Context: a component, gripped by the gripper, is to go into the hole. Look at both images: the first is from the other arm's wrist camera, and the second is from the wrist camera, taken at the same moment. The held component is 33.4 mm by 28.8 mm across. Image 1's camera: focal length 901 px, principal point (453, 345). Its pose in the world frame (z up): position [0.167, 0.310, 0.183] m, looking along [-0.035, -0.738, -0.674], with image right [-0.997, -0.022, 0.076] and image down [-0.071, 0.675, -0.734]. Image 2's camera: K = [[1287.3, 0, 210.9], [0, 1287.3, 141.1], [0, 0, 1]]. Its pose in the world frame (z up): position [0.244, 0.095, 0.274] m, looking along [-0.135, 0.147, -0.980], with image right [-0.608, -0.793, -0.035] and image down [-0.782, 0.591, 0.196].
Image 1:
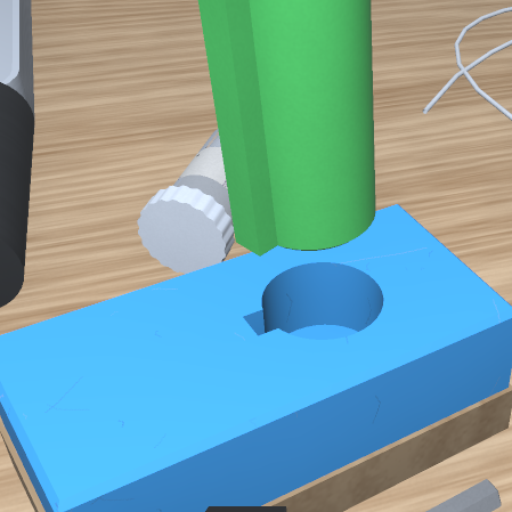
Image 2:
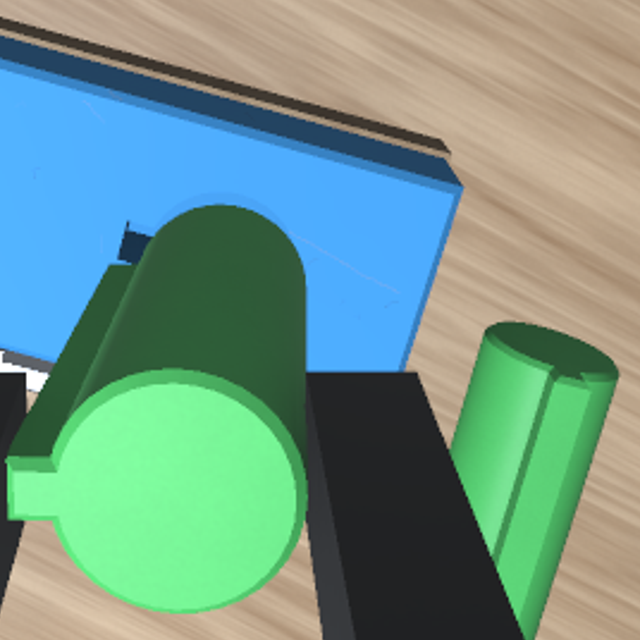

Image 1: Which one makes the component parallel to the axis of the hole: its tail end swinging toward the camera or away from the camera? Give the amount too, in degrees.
away, 0.8°
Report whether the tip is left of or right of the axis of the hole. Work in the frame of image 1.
left
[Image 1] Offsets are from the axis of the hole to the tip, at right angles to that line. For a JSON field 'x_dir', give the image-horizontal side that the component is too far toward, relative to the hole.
left
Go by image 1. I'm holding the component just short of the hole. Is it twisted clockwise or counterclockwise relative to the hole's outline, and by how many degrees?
Counterclockwise, 15.4 degrees.
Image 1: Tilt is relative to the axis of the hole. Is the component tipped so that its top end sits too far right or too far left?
left
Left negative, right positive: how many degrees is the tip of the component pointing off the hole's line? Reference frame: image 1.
2.1°
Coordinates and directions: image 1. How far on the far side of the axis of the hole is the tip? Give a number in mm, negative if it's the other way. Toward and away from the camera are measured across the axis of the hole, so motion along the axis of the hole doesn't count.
3.1
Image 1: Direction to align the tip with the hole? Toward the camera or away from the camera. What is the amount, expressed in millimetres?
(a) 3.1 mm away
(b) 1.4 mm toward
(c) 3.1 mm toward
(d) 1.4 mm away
c
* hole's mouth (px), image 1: (323, 299)
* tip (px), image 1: (312, 215)
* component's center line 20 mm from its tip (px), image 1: (305, 137)
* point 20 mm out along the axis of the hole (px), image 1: (321, 230)
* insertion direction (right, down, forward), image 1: [-0.08, 0.73, 0.67]
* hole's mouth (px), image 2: (220, 267)
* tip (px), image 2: (221, 285)
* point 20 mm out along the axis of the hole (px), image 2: (217, 301)
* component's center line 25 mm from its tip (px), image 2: (211, 333)
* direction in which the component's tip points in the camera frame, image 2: [0.07, -0.18, 0.98]
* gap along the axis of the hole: 22.1 mm
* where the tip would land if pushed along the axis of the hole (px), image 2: (224, 248)
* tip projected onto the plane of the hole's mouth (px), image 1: (314, 291)
